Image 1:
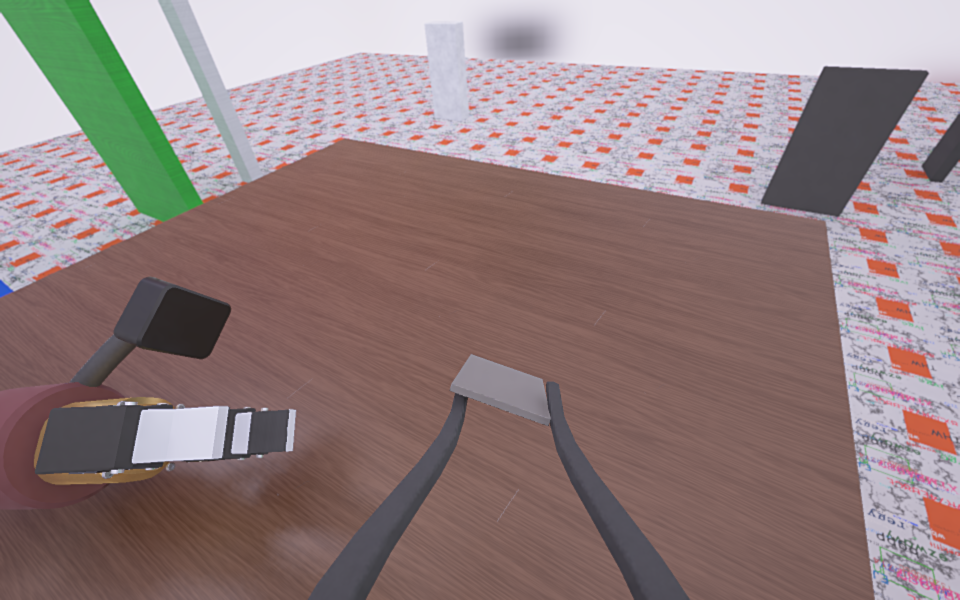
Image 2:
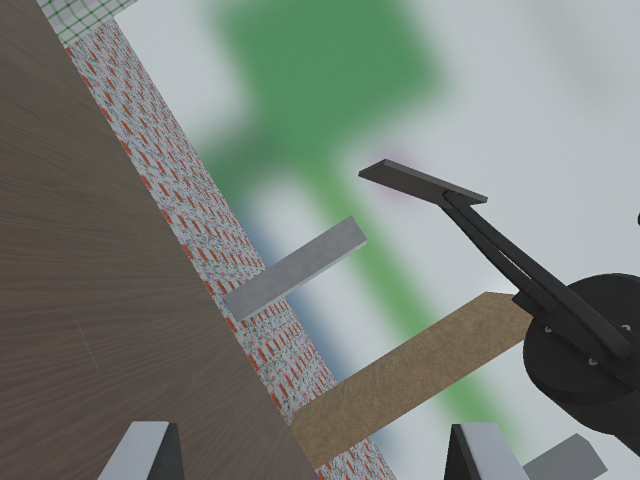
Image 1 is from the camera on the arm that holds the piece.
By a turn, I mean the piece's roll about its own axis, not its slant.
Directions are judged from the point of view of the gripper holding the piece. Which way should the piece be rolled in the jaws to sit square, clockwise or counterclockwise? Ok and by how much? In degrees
Counterclockwise, 17°
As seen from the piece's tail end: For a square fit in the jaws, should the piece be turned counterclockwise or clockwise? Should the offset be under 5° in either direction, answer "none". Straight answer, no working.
Counterclockwise
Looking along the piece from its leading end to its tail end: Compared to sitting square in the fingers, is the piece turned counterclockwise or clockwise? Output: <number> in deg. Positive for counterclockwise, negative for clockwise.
17
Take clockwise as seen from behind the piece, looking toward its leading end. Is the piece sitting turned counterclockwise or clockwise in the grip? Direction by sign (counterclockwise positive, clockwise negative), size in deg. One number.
-17
